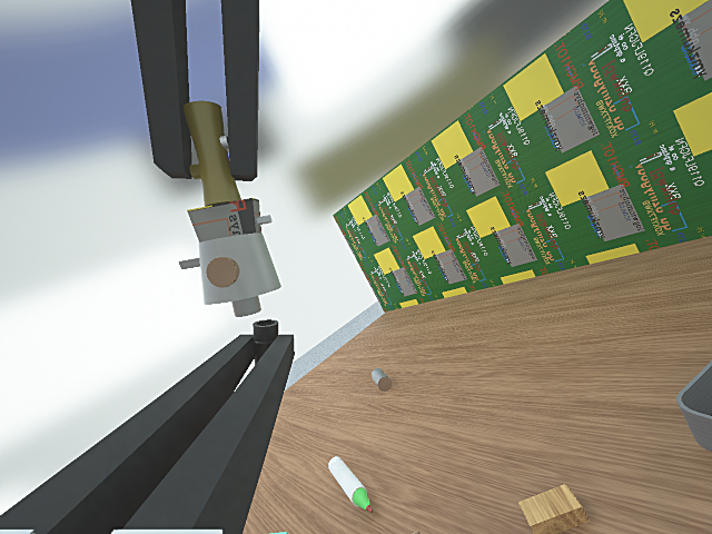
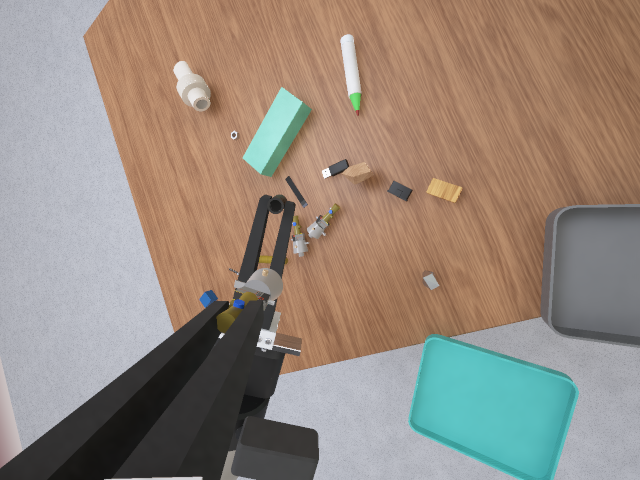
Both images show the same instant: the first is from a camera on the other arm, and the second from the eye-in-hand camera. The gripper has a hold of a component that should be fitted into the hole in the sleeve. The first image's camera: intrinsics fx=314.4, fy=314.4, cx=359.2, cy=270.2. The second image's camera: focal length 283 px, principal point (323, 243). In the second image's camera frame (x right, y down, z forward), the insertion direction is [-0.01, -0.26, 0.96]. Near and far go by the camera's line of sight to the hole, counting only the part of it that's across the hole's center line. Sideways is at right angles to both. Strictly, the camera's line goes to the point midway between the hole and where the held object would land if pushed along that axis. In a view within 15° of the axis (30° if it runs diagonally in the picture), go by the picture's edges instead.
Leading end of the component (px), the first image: (248, 313)
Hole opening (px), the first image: (265, 323)
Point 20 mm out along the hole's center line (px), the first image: (264, 281)
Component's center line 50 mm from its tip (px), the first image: (211, 151)
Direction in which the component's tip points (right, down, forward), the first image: [0.18, 0.98, 0.11]
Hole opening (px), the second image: (275, 205)
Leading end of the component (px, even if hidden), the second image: (269, 281)
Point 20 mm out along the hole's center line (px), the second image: (270, 210)
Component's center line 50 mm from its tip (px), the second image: (237, 312)
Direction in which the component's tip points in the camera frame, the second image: [0.15, -0.19, 0.97]
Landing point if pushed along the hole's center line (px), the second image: (273, 272)
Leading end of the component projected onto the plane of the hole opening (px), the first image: (251, 368)
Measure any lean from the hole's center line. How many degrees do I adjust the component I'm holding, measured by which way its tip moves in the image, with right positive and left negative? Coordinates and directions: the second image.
-10°
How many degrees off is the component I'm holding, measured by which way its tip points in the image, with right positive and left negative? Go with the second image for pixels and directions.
10°
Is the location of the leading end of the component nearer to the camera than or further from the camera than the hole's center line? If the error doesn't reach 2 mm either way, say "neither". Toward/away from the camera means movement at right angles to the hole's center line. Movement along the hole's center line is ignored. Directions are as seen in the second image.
Further
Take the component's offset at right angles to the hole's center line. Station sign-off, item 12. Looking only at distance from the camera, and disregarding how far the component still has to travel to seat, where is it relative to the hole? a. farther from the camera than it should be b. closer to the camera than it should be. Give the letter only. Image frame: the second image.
a
